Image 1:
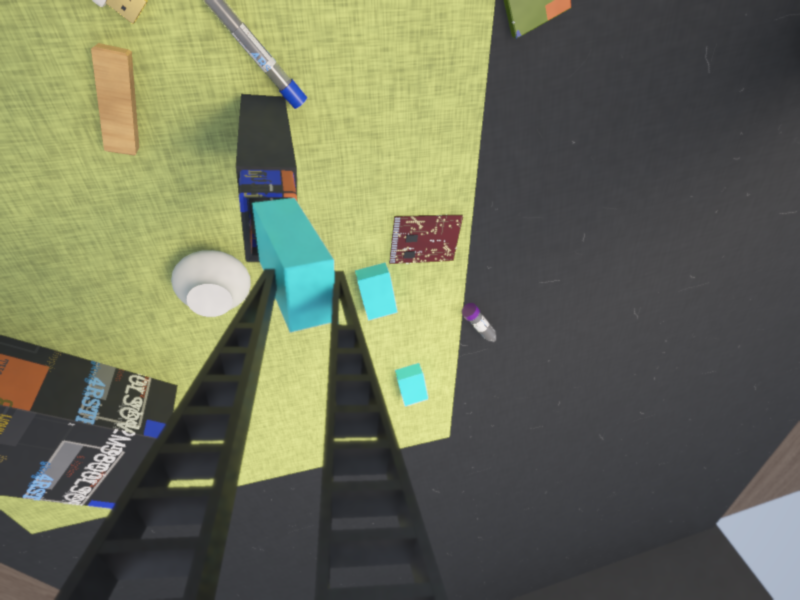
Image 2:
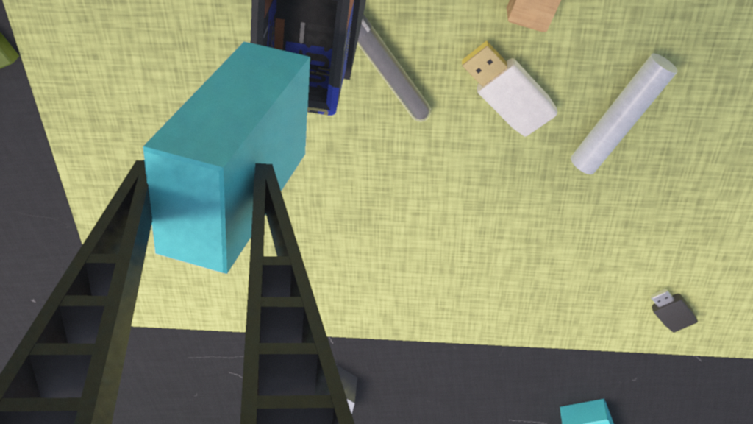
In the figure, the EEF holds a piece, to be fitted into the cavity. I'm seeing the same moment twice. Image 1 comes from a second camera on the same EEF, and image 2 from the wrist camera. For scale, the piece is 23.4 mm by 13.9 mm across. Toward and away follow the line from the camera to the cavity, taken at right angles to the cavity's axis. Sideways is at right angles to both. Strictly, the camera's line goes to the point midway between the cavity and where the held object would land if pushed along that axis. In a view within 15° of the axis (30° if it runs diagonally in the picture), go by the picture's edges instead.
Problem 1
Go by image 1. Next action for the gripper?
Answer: Swing the piece's rear end 12° to the left, pivoting on its tip. Twist it 2° clockwise, as seen from its rear end. Move the piece 2.1 mm to the left and 5.8 mm further from the camera. Then slide it straight in.
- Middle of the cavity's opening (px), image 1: (270, 229)
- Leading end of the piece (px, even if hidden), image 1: (276, 230)
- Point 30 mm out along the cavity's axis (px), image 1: (272, 276)
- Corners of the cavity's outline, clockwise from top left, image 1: (246, 199), (290, 199), (291, 256), (251, 257)
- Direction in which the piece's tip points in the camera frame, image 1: [-0.44, -0.59, 0.68]
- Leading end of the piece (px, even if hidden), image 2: (276, 98)
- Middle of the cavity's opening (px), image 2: (296, 51)
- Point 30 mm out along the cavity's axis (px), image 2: (271, 127)
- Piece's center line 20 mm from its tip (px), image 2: (236, 150)
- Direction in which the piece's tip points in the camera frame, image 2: [0.28, -0.59, 0.75]
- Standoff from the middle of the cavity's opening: 10.6 mm
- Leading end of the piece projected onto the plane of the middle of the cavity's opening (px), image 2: (285, 73)
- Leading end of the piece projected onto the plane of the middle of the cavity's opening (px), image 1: (275, 215)
